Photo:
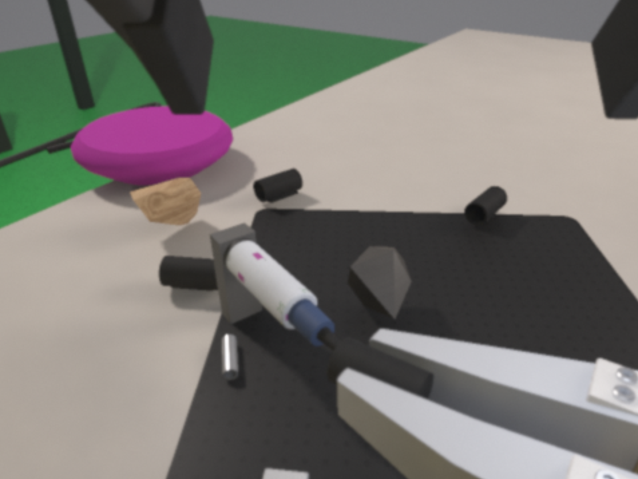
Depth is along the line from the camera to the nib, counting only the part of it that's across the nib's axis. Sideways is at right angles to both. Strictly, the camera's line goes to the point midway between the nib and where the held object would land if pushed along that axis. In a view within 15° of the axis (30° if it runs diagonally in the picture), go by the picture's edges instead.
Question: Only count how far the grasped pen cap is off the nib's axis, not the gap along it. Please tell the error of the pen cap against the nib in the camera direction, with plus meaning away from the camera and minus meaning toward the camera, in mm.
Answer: -2.4 mm

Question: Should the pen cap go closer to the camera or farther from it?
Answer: Farther

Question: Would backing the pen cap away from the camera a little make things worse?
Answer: No

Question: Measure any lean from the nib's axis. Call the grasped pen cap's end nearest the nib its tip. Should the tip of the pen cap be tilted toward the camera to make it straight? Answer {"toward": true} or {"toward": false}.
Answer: {"toward": false}

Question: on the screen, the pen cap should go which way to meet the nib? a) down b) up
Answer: b

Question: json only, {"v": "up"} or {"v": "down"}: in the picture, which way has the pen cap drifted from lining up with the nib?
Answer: {"v": "down"}

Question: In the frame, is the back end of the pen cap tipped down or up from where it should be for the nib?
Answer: up

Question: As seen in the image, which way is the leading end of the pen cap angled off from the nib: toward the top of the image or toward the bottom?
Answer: bottom

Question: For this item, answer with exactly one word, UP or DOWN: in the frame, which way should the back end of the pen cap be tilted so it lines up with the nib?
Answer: DOWN
